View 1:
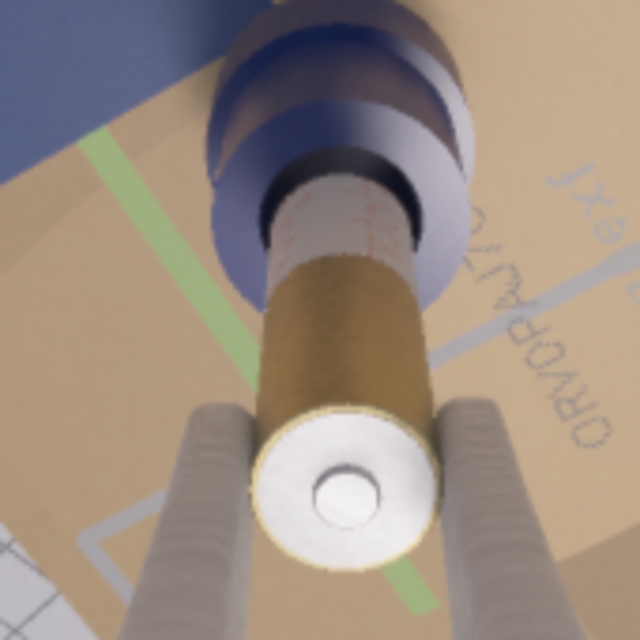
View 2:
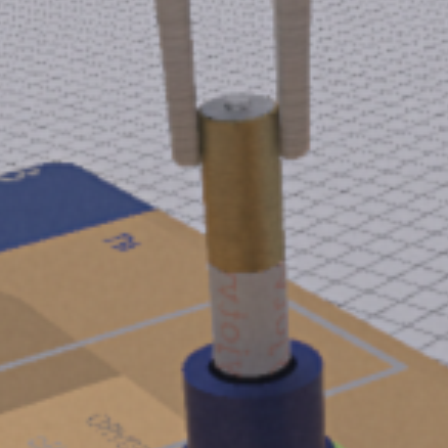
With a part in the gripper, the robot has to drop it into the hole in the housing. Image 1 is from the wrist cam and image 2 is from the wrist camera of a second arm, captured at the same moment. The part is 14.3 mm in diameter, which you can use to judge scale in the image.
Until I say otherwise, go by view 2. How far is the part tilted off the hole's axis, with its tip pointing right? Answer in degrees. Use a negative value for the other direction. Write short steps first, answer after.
Tip at (252, 359)
50 mm back along its center line: (237, 106)
If it were straight, that would be at (238, 102)
The difference has a component of 0.5 px left
At about 5.75 px/mm, that's 0.5 / 5.75 = 0.1 mm
Its back end leans asin(0.1 / 50) = 0° that way
Answer: 0

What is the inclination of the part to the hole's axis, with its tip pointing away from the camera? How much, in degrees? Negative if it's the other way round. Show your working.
If it were straight, the part would be seen about 64° from end-on
It's seen about 61° from end-on
Its back end leans 64 - 61 = 3° toward the camera, so its tip points away from the camera
Answer: 3

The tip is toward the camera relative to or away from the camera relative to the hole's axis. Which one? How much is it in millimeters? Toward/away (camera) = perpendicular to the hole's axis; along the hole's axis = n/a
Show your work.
View 2: tip at (252, 359), hole at (252, 365)
View 1: tip at (340, 239), hole at (341, 223)
Let g be the gap along the axis, d the offset away from view 2's camera, and s the offset to the right in view 2
s ≈ 0.0 mm
In view 2 it looks 1.1 mm out along the axis: 0.9 g + 0.44 d = 1.1
In view 1 it looks 1.7 mm out along the axis: 0.4 g + 0.92 d - 0.03 s = 1.7
Solving: g = 0.4 mm, d = 1.7 mm
Answer: Away, 1.7 mm

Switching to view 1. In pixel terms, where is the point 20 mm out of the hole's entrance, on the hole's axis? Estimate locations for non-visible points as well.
(342, 311)

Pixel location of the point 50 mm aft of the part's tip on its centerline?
(346, 491)

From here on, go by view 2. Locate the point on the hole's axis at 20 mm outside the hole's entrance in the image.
(247, 266)

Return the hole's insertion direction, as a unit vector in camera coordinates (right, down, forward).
[0.07, 0.89, 0.45]

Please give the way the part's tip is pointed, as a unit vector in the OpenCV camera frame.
[0.07, 0.87, 0.50]

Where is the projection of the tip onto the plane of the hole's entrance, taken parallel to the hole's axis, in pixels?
(252, 361)

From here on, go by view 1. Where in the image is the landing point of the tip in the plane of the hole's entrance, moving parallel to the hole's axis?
(340, 237)

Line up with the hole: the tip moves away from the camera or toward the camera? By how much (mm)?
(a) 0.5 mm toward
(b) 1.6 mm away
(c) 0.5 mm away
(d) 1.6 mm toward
d

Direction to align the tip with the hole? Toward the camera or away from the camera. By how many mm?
Toward, 1.6 mm
